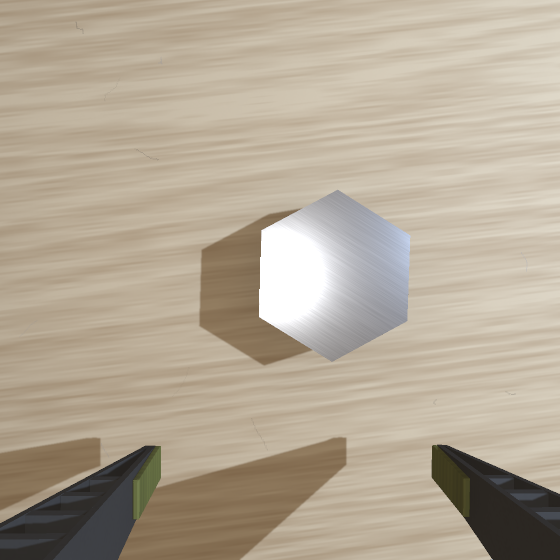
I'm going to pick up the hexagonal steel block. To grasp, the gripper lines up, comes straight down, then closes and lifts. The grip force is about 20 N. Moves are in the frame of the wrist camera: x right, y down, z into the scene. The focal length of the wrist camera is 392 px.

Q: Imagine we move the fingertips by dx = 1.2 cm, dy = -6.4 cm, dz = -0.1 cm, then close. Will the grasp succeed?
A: No

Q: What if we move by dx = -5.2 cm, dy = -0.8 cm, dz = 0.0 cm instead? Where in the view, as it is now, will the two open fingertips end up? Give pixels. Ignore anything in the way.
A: (2, 436) and (276, 436)

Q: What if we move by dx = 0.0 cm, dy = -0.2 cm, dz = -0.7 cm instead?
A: (152, 465) and (439, 464)

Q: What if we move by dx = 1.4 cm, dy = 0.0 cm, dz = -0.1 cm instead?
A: (203, 462) and (474, 462)
